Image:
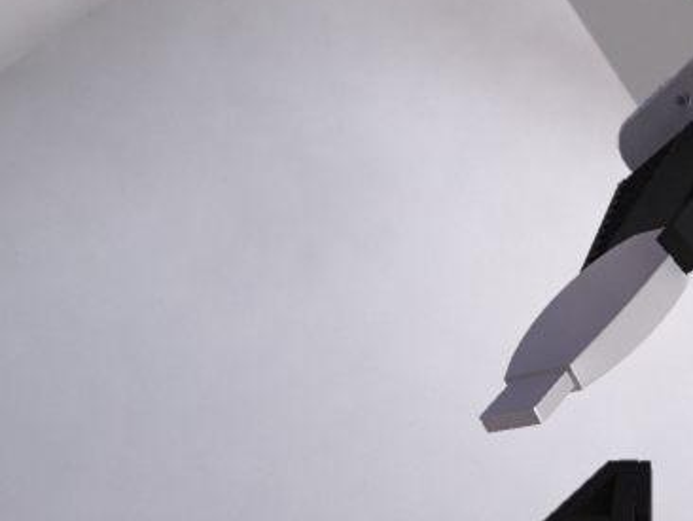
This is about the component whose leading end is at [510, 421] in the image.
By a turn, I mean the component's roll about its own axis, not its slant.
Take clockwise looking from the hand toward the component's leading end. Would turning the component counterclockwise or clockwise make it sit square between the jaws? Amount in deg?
clockwise, 19.4°
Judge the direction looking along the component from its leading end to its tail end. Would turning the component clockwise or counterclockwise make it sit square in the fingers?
counterclockwise
